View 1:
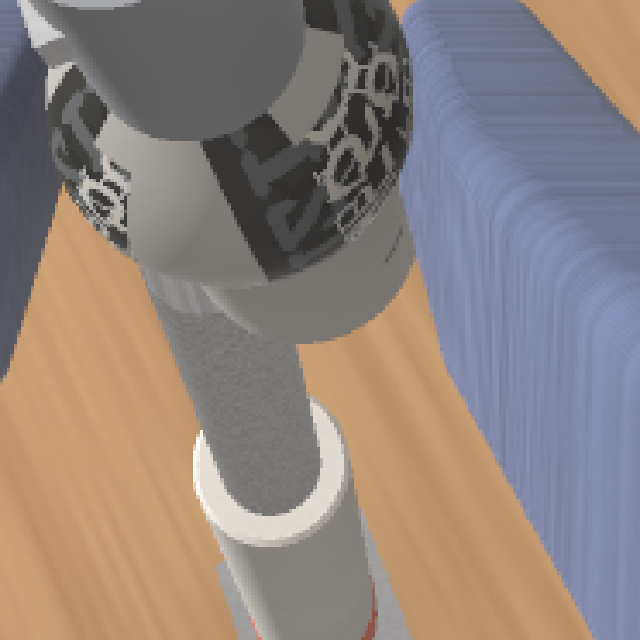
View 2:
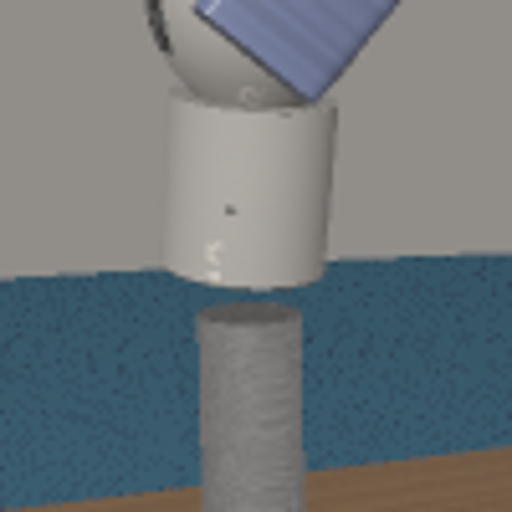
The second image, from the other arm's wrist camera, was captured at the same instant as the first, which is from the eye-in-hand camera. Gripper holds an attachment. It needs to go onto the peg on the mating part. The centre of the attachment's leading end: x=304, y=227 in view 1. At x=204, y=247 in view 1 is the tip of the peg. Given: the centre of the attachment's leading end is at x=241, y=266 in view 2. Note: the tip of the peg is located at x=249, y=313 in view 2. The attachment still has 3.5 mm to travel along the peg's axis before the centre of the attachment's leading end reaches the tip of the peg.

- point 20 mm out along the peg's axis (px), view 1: x=174, y=147
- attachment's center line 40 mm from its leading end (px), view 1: x=197, y=39
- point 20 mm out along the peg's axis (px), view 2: x=245, y=124
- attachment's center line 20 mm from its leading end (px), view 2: x=254, y=86
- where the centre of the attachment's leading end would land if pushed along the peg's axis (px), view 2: x=242, y=297
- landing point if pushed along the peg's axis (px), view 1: x=307, y=243

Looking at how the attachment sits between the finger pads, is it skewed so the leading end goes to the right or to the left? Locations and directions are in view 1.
right

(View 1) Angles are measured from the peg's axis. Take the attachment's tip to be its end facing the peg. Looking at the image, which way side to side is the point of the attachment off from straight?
Right

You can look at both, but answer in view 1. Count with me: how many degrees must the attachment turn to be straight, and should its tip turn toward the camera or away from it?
3 degrees, toward the camera.

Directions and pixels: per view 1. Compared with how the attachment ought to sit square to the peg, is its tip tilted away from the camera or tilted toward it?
Away from the camera

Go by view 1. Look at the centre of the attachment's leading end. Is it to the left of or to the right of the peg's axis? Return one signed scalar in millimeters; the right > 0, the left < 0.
8

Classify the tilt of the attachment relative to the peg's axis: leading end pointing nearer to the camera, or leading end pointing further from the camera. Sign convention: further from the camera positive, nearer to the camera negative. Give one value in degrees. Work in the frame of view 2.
5

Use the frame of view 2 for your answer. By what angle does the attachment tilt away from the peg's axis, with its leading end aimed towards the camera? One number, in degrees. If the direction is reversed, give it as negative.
-5
